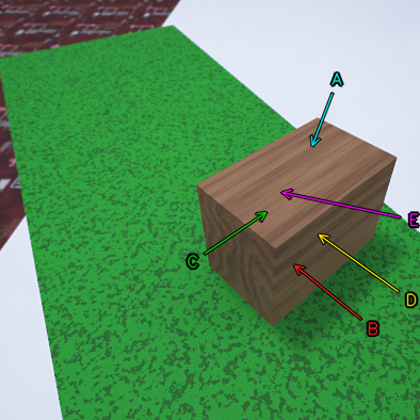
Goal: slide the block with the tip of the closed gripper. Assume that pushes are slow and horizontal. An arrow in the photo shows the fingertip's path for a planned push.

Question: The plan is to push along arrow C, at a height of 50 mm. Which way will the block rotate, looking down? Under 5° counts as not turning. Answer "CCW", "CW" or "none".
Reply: none
